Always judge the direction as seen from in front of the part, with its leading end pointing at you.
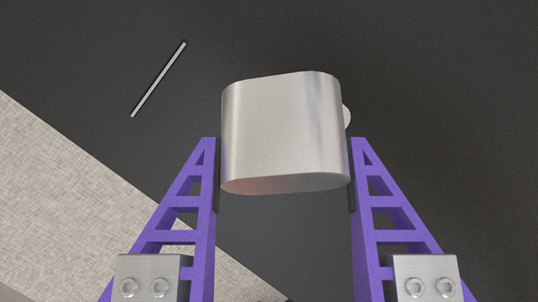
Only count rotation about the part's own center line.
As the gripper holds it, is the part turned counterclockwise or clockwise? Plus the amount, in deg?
clockwise, 12.7 deg
